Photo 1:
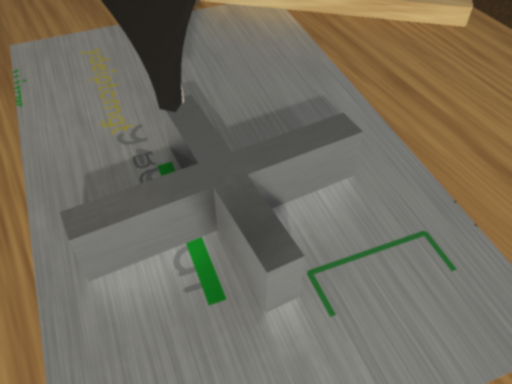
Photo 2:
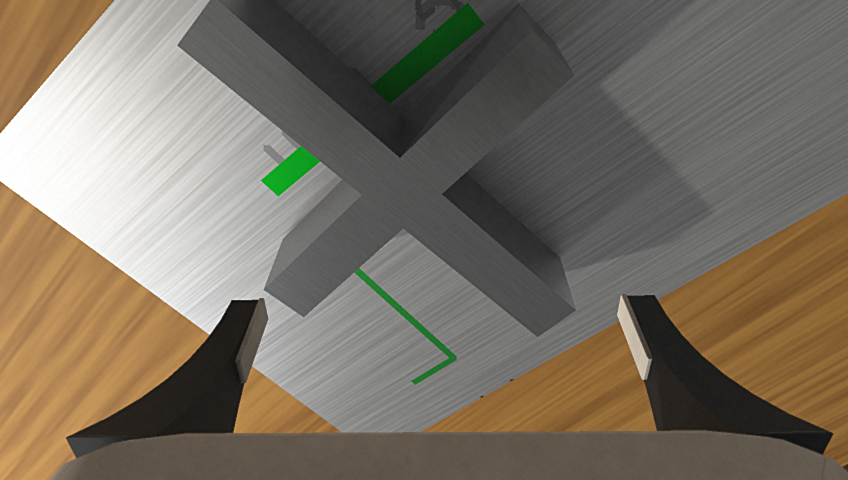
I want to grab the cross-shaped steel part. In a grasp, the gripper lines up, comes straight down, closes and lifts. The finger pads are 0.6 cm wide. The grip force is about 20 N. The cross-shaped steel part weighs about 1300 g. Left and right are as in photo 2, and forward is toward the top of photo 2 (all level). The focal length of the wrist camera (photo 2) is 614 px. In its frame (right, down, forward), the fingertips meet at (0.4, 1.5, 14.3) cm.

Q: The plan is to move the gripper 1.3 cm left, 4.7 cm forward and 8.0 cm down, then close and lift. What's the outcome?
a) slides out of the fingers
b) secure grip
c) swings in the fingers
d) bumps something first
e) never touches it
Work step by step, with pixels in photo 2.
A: Open fingertips: (263, 17) and (535, 10)
Their height above the table: 1.5 cm
Way in: a finger hits the cross-shaped steel part at (245, 23).
Answer: d
